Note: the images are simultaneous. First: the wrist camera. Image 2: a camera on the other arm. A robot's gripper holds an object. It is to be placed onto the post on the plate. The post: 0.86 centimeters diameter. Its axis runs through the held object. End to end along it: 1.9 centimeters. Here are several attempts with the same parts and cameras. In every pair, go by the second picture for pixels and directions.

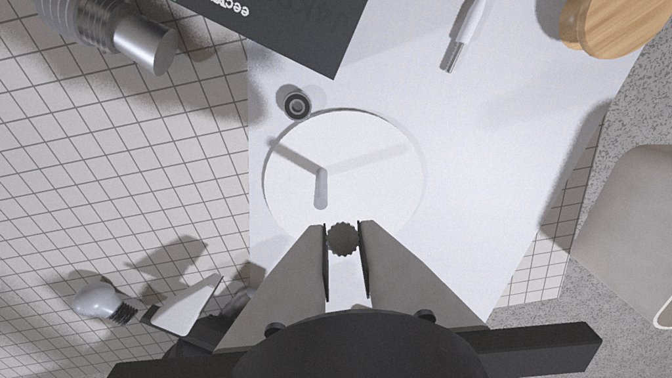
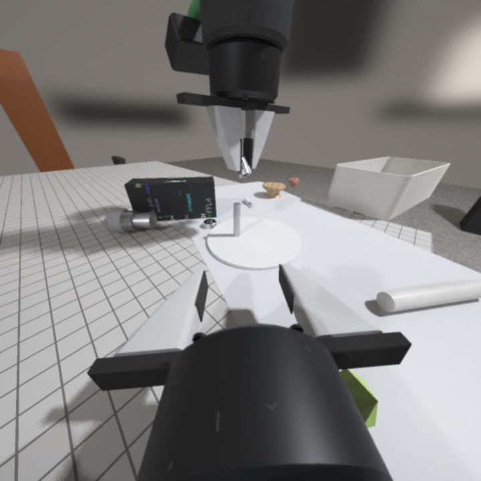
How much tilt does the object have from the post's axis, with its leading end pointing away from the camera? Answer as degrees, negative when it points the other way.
-27.0
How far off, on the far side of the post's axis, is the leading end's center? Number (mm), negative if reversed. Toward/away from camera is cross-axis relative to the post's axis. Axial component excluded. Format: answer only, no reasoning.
7.1

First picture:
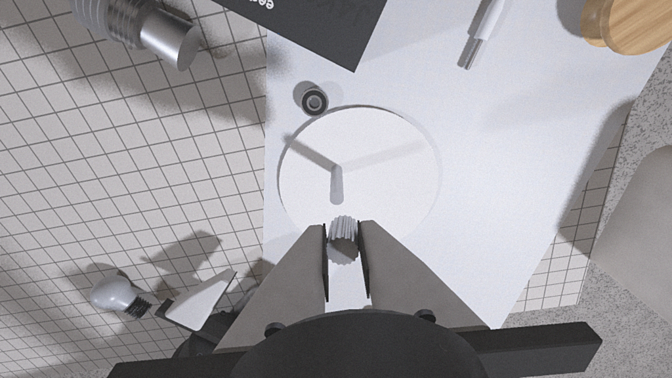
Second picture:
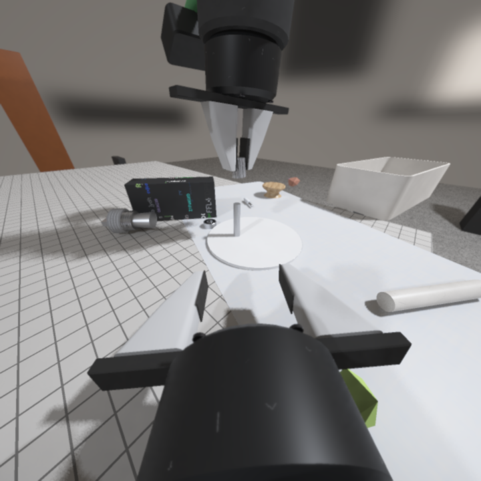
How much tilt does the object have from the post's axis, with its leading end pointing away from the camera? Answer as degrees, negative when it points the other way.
-0.4
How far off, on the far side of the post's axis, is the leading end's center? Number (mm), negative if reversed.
2.6

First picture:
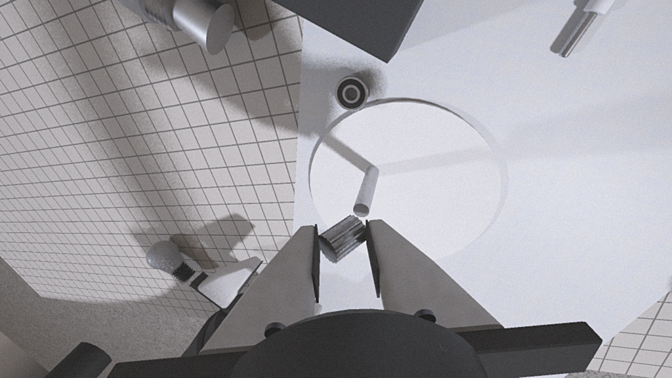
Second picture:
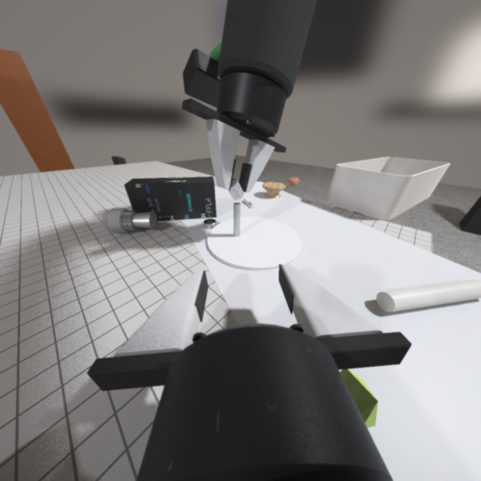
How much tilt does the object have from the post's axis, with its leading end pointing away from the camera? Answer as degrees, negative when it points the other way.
25.7
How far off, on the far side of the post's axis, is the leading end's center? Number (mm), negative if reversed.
-2.0

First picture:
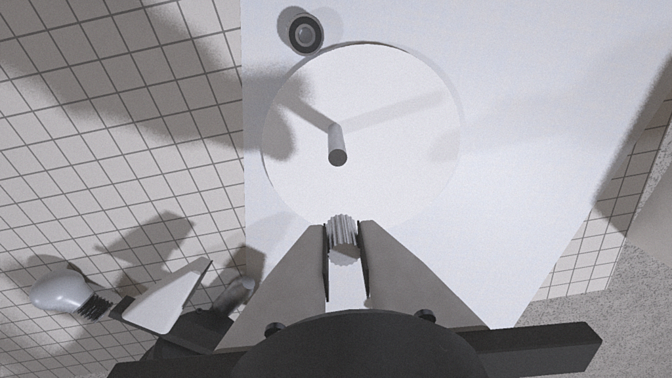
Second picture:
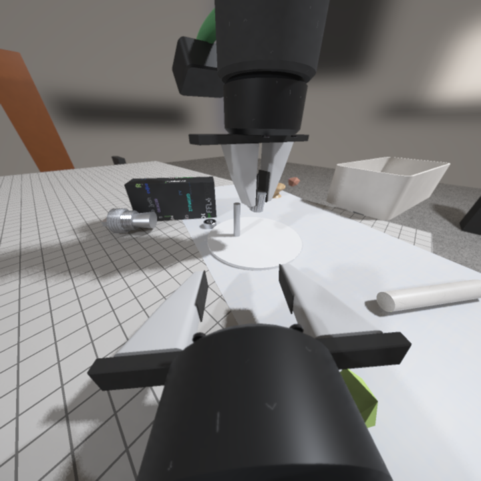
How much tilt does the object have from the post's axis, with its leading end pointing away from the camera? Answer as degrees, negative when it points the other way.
2.6
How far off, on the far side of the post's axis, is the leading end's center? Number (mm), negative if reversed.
-26.2

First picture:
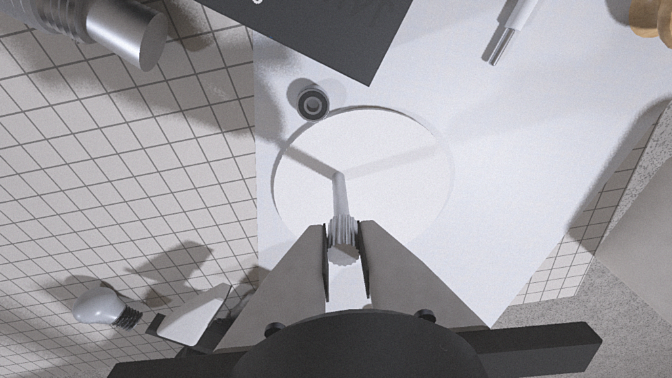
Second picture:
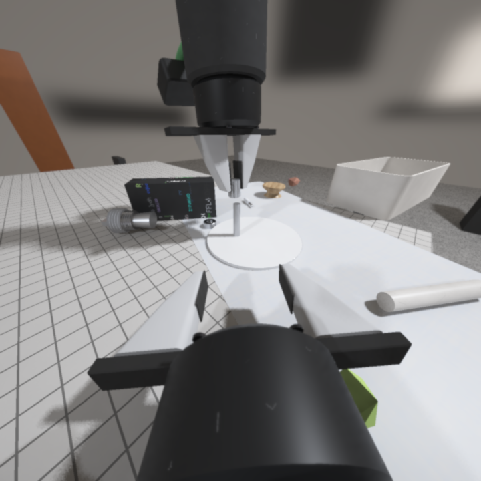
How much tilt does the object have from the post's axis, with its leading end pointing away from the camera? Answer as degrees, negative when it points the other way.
2.5
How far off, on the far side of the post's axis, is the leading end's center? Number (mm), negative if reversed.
3.6
